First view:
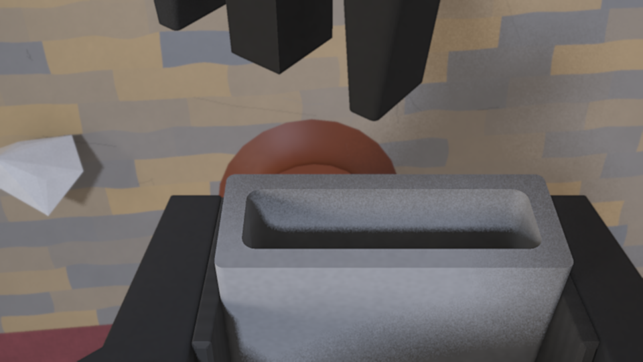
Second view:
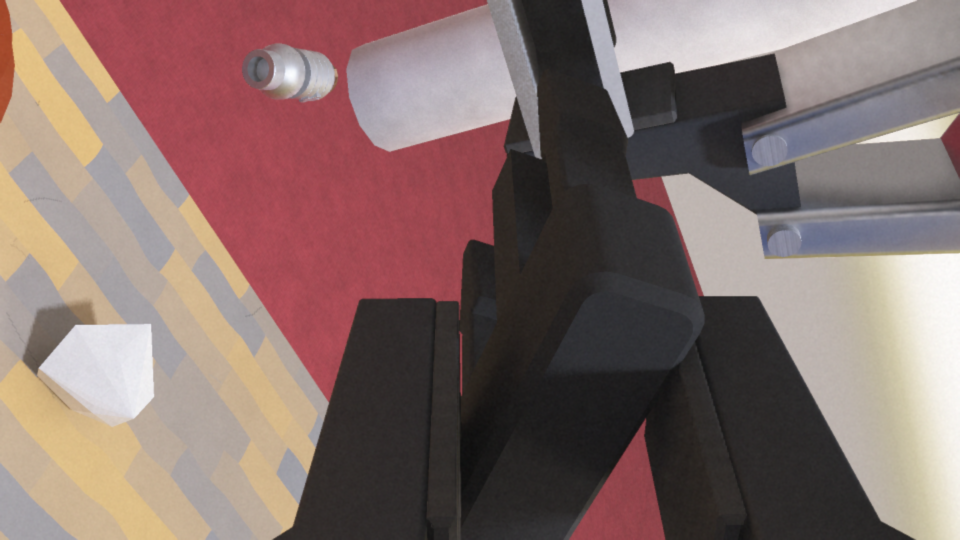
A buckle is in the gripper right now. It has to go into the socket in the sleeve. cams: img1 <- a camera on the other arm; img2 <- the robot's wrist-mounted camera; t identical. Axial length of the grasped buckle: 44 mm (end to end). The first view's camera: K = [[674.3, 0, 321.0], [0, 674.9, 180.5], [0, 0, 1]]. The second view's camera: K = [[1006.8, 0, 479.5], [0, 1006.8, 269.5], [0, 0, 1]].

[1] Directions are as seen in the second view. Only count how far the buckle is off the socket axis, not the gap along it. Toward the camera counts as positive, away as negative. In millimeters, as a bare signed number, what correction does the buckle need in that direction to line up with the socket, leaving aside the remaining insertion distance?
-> 11.4

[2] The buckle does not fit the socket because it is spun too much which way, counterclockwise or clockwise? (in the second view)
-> clockwise

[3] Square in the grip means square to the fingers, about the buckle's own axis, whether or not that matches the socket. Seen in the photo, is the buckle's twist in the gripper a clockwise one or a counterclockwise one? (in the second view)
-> It's a clockwise twist.

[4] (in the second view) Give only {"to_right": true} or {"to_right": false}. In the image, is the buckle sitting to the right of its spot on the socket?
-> {"to_right": false}

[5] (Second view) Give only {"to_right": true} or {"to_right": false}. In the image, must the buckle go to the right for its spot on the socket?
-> {"to_right": true}
